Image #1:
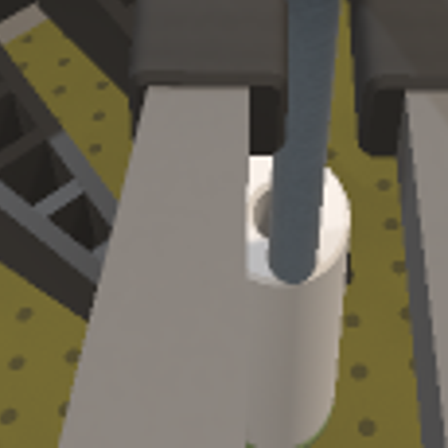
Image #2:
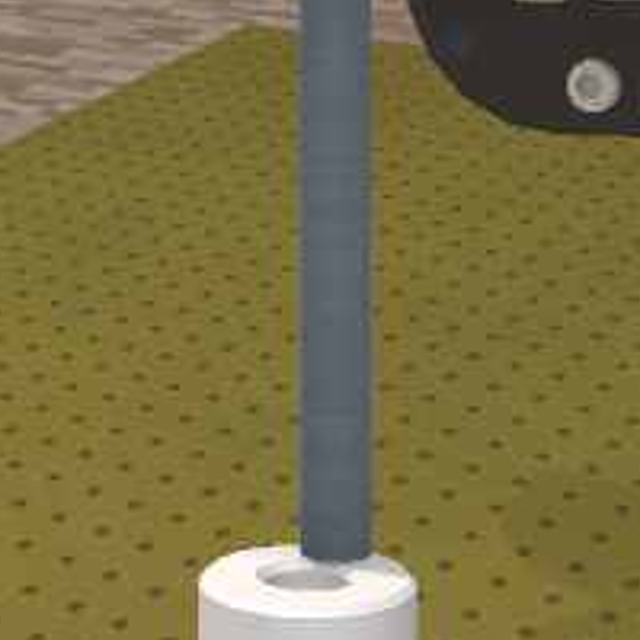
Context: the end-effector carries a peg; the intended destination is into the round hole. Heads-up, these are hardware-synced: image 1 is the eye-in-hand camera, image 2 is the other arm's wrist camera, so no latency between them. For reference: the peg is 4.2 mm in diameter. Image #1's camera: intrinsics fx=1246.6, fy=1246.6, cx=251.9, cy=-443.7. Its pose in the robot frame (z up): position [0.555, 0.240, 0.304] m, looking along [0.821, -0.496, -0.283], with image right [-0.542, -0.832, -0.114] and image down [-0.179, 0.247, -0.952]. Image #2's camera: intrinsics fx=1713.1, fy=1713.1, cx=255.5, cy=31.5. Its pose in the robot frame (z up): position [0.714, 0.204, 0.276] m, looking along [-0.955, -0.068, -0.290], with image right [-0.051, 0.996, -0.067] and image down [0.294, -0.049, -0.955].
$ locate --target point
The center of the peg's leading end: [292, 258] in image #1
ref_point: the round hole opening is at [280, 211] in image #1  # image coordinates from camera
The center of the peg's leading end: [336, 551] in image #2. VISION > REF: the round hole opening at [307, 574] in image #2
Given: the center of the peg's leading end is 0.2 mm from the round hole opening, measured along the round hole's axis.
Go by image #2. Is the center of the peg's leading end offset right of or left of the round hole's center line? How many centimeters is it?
right, 0.2 cm
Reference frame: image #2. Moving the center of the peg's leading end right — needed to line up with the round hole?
no
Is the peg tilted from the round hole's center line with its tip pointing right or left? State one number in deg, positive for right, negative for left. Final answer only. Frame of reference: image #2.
1
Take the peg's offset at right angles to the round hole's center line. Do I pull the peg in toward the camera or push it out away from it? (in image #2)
Pull it in toward the camera, 4 mm.
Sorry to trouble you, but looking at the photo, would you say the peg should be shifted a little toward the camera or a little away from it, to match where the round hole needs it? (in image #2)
toward
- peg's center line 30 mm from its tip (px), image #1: [308, 32]
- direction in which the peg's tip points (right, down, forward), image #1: [-0.02, 0.84, 0.55]
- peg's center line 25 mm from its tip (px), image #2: [335, 116]
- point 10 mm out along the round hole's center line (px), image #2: [309, 393]
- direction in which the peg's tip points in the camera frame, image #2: [0.00, 1.00, -0.02]
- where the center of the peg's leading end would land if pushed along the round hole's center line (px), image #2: [336, 554]
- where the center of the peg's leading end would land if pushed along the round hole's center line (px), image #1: [292, 259]
